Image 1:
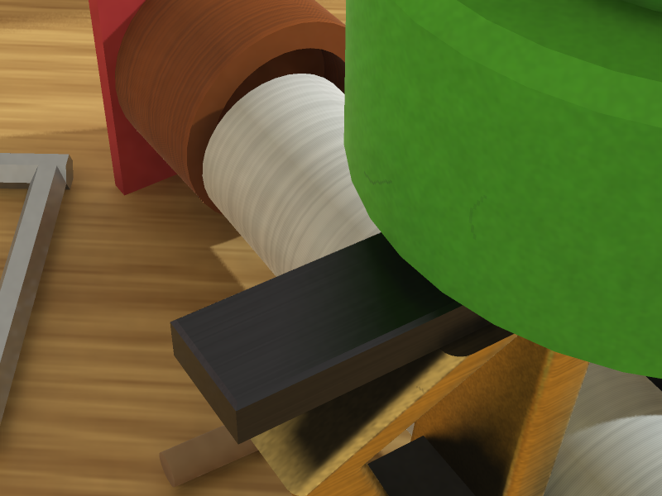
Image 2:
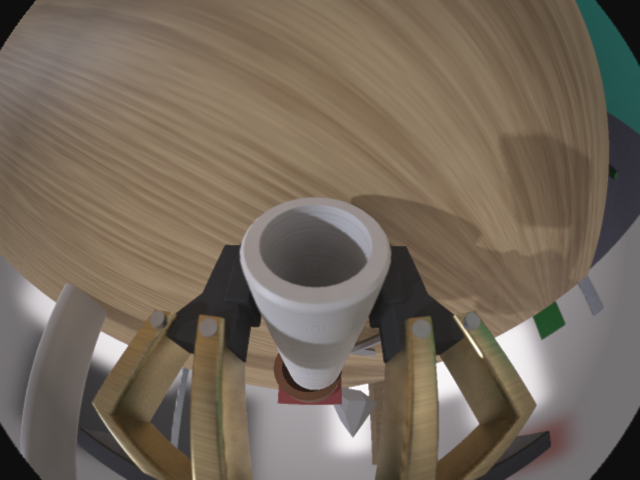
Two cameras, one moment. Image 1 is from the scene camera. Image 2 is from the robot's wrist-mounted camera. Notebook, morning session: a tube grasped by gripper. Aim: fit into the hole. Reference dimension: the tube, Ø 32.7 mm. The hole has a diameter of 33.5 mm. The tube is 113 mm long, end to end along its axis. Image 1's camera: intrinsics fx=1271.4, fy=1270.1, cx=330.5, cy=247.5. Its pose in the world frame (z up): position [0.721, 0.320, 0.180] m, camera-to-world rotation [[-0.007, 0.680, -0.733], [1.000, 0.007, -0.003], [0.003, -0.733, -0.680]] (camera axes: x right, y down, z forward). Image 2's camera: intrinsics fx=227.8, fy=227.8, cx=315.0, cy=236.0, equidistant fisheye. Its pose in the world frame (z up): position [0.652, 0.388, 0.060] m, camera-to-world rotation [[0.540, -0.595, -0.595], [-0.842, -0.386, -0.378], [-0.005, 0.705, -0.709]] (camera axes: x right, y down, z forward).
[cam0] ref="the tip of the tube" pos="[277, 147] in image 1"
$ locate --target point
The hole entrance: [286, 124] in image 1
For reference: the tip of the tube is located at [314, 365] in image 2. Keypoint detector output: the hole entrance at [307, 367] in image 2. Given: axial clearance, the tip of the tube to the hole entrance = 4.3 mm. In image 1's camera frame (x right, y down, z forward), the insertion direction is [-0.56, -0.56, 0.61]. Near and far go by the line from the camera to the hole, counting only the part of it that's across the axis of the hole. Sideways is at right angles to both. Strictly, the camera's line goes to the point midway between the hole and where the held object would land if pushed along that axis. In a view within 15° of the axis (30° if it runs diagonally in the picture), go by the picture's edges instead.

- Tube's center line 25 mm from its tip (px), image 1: [347, 221]
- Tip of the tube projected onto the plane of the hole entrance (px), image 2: [315, 366]
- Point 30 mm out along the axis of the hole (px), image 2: [304, 356]
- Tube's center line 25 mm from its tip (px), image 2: [314, 355]

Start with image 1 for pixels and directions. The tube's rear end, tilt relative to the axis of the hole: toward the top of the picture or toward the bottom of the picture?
Down
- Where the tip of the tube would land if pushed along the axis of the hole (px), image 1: [265, 136]

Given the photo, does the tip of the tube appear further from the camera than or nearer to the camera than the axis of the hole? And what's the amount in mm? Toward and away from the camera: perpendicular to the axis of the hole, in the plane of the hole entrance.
2.0 mm nearer

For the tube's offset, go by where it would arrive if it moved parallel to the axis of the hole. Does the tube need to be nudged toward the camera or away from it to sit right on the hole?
Away from it
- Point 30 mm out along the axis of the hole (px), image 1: [375, 207]
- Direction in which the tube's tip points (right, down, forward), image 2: [0.00, 0.71, 0.70]

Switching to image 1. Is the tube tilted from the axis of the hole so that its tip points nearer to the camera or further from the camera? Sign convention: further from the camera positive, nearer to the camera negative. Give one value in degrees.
1

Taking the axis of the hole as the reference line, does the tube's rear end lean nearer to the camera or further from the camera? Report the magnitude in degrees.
1 degree nearer

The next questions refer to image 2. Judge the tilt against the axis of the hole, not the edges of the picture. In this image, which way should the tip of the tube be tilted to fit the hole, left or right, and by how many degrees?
Right, 2 degrees

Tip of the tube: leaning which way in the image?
Left
